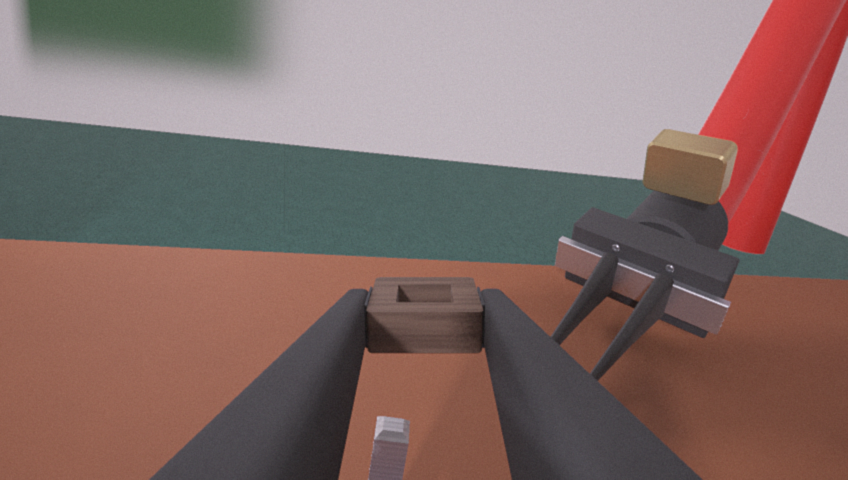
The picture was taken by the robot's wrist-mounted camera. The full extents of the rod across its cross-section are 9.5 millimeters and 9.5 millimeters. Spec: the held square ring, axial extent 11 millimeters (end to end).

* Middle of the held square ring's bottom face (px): (424, 331)
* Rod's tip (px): (393, 424)
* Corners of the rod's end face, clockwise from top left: (384, 416), (403, 419), (403, 432), (382, 429)
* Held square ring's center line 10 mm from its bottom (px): (424, 297)
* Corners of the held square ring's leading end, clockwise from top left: (376, 312), (472, 312), (482, 354), (367, 354)
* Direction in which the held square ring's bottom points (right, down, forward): [0.00, 0.97, 0.23]
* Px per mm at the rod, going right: 3.6
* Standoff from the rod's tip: 24.8 mm
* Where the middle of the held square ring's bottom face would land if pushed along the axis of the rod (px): (412, 403)
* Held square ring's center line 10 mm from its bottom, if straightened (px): (430, 299)

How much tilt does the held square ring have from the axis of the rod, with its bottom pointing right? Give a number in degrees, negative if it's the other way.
9

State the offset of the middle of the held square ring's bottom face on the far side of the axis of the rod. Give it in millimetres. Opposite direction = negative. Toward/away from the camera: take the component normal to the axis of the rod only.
10.6

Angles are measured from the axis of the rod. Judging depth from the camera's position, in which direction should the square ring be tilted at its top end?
Toward the camera's position
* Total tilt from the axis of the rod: 11°
